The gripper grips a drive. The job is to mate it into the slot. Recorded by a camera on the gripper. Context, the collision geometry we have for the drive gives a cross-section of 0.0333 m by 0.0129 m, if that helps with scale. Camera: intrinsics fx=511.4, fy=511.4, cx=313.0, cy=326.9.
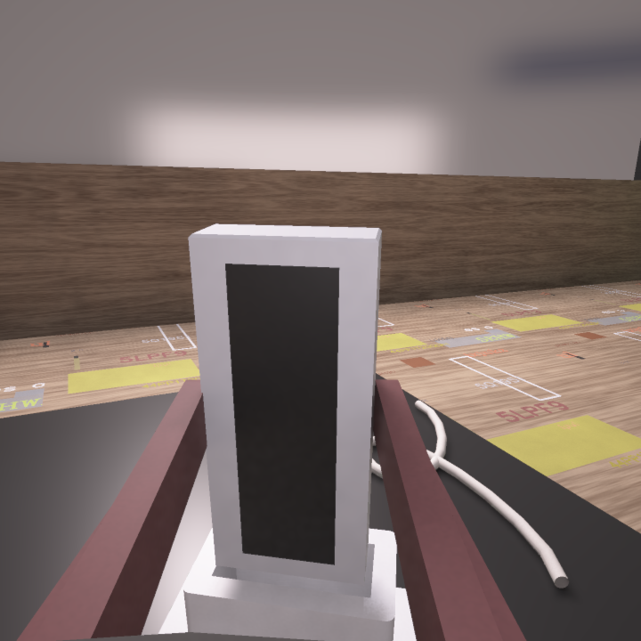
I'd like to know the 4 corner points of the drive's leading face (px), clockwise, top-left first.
(235, 529), (365, 545), (361, 584), (219, 565)

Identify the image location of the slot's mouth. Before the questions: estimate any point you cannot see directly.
(296, 559)

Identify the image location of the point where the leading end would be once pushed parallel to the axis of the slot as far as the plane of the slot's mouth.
(294, 570)

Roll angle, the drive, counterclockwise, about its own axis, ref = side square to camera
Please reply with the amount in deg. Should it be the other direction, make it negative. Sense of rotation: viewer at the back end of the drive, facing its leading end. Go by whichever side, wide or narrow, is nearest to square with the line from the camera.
-12

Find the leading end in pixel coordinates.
(294, 555)

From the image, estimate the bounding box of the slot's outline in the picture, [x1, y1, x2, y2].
[211, 527, 374, 598]

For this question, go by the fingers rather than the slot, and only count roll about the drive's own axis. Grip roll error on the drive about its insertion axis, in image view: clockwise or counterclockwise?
clockwise

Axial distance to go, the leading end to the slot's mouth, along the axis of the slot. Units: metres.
0.0044 m

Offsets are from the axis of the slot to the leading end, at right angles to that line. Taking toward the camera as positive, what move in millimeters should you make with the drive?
-3.2 mm

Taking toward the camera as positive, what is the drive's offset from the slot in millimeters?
3.2 mm

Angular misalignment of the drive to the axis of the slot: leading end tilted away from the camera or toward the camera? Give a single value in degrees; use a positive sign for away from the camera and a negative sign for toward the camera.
0

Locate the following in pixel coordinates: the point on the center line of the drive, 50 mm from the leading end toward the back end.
(290, 355)

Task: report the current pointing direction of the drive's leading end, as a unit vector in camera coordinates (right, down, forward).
[0.00, 0.94, 0.34]
